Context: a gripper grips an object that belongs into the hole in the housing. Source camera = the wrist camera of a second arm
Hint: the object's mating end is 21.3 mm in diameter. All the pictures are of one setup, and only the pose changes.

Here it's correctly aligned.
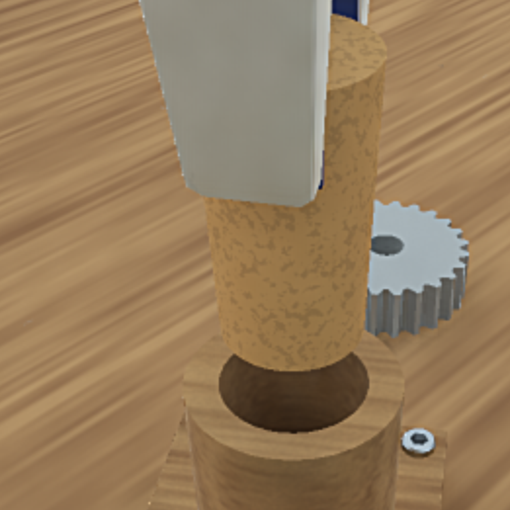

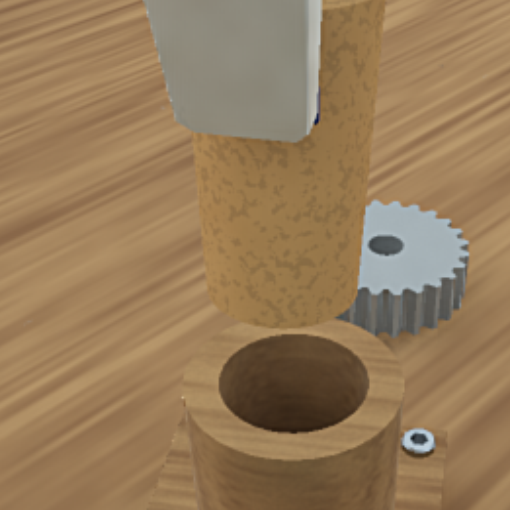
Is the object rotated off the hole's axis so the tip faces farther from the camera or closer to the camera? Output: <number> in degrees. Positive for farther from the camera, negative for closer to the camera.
-3

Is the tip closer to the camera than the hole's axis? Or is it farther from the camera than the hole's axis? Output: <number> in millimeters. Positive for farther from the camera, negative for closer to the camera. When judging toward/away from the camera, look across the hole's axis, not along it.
-1.4

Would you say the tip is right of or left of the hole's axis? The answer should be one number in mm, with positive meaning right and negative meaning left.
-1.2
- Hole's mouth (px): (294, 380)

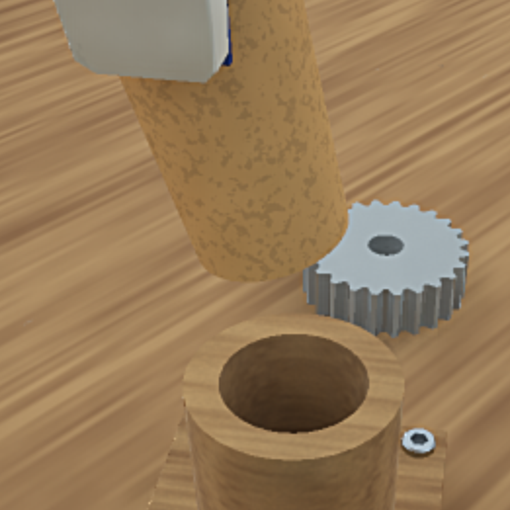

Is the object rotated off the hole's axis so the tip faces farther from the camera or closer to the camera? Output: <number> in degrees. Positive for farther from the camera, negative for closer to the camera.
+1

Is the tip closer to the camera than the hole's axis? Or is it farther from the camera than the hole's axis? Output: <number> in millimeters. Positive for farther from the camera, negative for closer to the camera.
-0.9

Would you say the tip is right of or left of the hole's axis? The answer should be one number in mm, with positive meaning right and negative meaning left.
-2.3
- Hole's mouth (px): (294, 380)

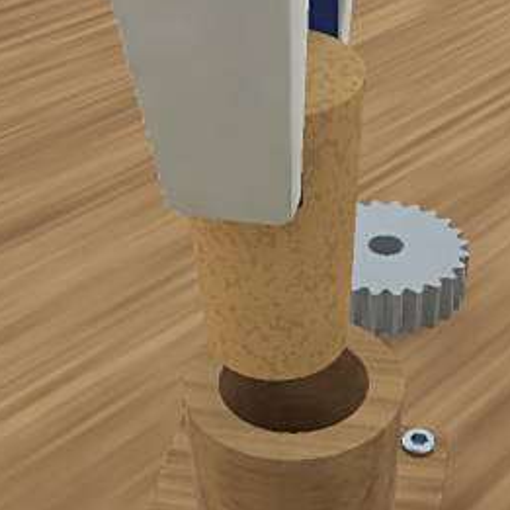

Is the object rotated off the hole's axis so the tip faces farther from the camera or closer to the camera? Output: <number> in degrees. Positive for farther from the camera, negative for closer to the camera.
+2

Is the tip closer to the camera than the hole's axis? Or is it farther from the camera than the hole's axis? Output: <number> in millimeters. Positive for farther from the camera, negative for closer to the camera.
+1.5

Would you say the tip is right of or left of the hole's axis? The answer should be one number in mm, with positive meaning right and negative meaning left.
-2.1
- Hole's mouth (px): (294, 380)
